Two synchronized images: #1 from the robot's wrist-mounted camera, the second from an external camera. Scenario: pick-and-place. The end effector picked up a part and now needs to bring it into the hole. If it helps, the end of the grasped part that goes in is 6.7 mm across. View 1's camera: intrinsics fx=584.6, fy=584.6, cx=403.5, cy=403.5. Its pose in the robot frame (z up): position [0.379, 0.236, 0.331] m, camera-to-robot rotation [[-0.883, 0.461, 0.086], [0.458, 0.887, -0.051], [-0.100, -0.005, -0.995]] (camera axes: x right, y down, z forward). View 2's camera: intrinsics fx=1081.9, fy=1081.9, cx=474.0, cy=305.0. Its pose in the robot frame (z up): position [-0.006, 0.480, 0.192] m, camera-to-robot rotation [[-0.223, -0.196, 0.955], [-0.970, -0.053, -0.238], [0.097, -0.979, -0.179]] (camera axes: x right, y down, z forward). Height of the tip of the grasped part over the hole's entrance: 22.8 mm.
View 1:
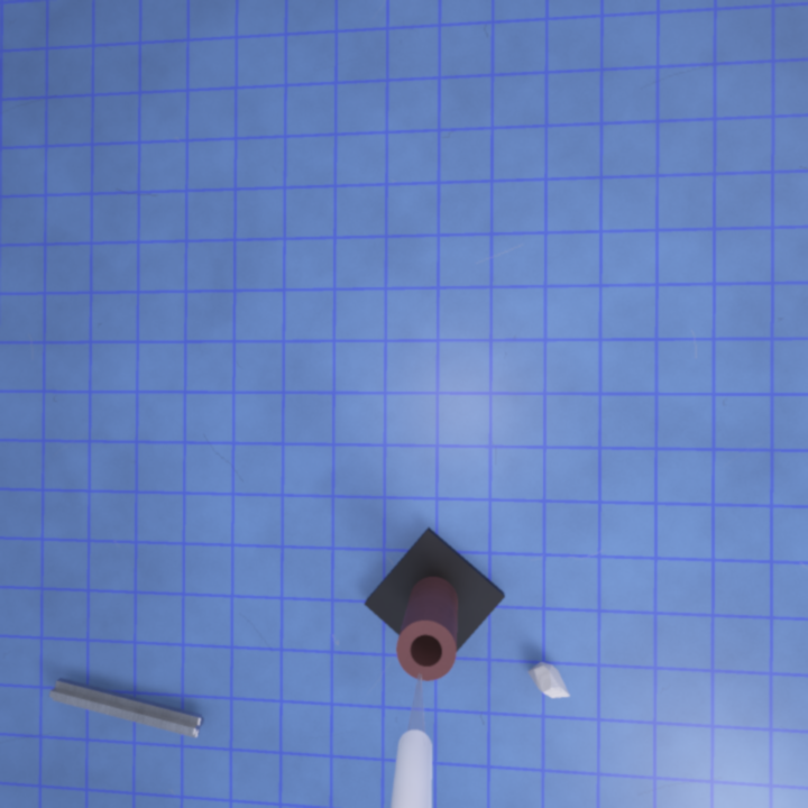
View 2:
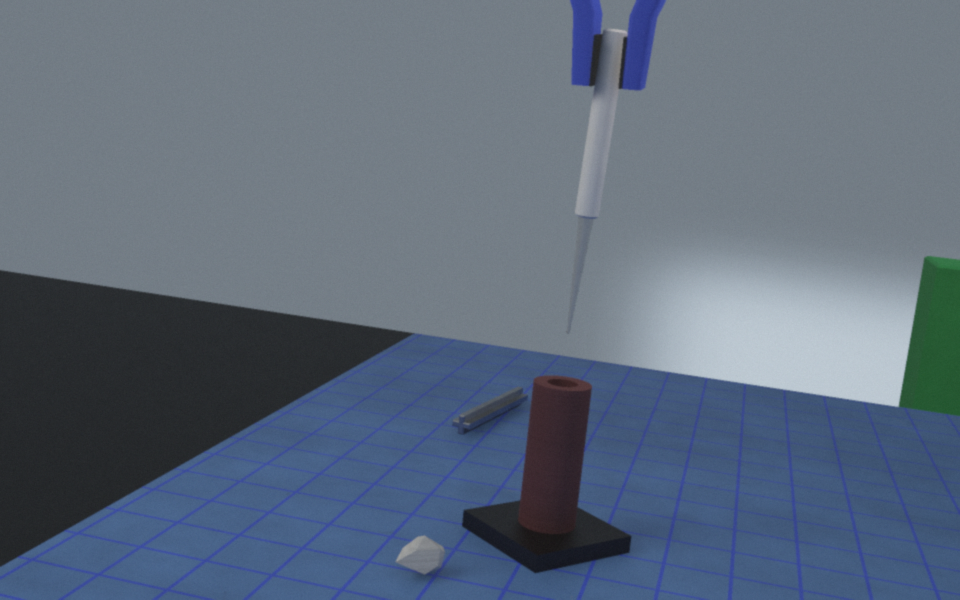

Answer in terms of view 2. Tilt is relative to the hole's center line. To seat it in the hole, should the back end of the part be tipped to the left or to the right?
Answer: left
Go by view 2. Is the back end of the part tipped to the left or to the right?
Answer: right
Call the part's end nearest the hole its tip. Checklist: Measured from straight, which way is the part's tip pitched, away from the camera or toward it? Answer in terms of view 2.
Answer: The tip is pitched 3° away from the camera.
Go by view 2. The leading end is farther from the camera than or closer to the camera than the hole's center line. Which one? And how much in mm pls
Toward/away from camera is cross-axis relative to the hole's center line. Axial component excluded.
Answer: 1 mm farther
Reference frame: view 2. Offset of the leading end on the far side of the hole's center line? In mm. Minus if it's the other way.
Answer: 1
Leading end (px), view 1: [419, 675]
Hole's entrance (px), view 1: [426, 650]
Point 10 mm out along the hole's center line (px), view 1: [424, 660]
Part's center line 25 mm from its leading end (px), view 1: [417, 704]
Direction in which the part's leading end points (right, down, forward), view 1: [0.05, 0.05, 1.00]
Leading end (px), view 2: [568, 333]
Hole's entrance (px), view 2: [562, 383]
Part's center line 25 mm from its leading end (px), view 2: [576, 278]
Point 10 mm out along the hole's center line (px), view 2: [565, 361]
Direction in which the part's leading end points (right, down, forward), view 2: [-0.13, 0.96, 0.23]
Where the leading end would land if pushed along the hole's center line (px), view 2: [562, 382]
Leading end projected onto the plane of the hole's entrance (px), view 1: [423, 651]
